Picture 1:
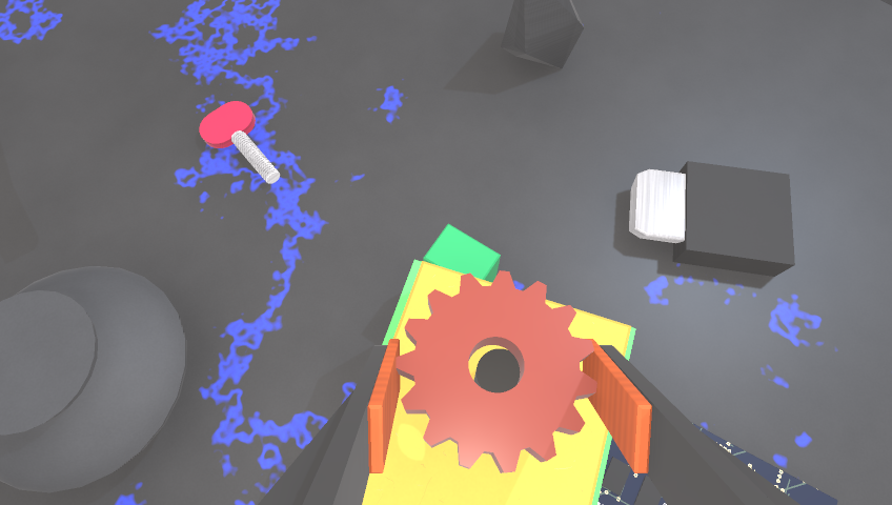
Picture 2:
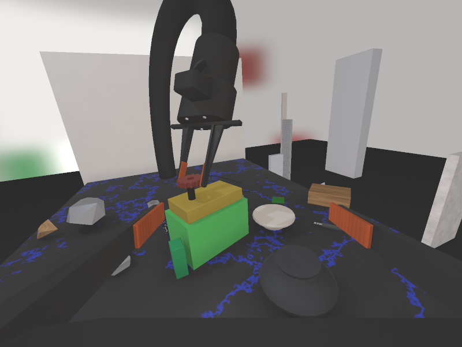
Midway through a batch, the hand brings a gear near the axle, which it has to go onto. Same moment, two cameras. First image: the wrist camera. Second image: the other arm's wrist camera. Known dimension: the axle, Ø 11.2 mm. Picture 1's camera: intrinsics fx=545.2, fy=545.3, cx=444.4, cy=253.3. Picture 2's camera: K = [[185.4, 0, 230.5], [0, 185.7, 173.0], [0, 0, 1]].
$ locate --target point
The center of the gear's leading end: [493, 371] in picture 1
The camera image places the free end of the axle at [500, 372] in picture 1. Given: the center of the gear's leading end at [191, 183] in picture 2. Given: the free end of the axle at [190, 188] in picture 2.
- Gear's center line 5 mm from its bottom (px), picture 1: [495, 366]
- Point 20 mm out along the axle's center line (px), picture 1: [507, 357]
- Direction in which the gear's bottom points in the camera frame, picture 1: [0.00, 0.39, 0.92]
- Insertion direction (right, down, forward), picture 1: [0.02, 0.35, 0.94]
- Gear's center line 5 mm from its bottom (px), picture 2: [190, 179]
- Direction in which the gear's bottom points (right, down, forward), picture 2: [0.10, 0.94, 0.33]
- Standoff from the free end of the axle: 8.4 mm
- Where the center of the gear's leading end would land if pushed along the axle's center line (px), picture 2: [192, 188]
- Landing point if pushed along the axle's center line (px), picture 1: [491, 376]

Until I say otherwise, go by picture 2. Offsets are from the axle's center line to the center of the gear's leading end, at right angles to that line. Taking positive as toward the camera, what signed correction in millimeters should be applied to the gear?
-0.8 mm

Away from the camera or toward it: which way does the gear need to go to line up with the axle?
away

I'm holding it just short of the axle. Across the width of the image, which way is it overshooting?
To the right.
